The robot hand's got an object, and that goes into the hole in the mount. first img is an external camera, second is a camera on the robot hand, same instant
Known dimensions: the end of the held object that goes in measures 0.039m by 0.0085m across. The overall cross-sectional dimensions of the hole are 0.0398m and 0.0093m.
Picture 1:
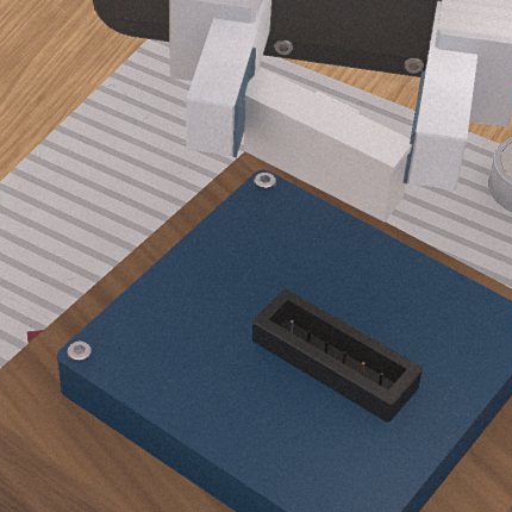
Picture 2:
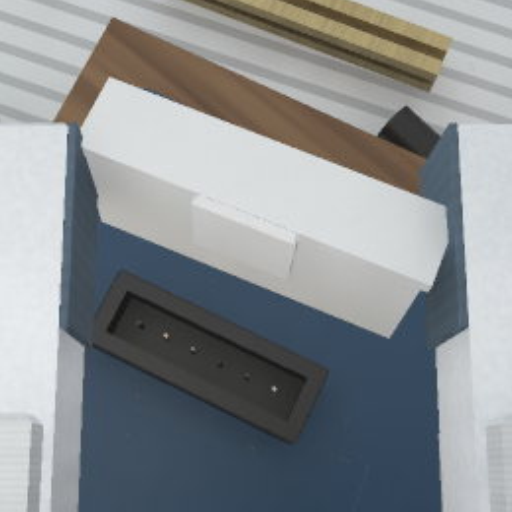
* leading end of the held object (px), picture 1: (322, 174)
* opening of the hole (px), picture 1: (336, 343)
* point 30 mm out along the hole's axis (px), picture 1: (346, 270)
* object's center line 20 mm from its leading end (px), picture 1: (325, 119)
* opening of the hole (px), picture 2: (205, 354)
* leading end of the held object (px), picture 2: (255, 250)
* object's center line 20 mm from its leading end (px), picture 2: (263, 181)
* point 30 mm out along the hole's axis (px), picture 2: (199, 332)
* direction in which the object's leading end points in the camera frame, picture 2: [-0.02, 0.36, 0.93]
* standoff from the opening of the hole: 67.2 mm
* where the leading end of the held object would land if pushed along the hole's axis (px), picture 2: (248, 329)
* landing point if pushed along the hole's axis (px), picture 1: (303, 352)
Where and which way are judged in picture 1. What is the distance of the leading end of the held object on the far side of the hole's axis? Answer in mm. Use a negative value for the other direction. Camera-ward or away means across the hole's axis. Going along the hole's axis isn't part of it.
-4.5
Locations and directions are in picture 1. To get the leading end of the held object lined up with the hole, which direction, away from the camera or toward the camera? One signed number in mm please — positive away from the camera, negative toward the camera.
4.5
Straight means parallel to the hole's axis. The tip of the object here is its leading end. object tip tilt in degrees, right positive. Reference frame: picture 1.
2
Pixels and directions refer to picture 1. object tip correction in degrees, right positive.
-2
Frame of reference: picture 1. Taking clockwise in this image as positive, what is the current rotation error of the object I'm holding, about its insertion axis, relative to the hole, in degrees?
-3°
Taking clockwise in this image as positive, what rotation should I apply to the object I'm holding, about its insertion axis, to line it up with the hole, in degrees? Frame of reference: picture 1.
+3°
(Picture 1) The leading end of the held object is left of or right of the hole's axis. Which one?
left
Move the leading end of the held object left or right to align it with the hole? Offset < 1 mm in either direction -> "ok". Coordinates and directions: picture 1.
right
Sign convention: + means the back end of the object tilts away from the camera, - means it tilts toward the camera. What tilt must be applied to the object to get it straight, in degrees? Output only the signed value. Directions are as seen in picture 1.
+8
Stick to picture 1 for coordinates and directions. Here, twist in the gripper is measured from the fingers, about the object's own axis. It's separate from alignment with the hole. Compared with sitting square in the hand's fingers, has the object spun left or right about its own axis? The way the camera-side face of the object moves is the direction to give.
left
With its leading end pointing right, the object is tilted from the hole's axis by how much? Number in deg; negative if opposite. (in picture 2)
-1
